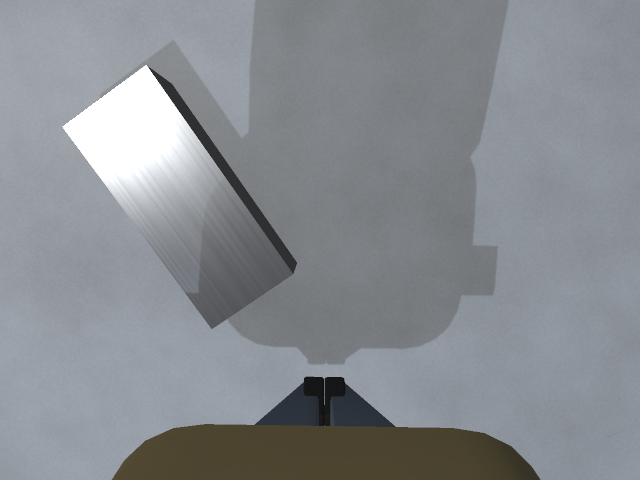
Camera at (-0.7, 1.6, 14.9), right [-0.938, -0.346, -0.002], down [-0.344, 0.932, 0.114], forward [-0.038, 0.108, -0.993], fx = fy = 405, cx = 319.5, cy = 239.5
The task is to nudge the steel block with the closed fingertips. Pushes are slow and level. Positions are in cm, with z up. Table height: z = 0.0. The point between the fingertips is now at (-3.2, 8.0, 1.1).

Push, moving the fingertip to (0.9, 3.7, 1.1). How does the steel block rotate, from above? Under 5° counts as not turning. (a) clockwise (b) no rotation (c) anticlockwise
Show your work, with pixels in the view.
The push goes from (324, 386) to (255, 235).
In the view, it goes mostly up.
The center of mass is at (191, 201).
The push's line passes right of the center of mass.
Pushing up, right of the center of mass, turns it counterclockwise.
Answer: c
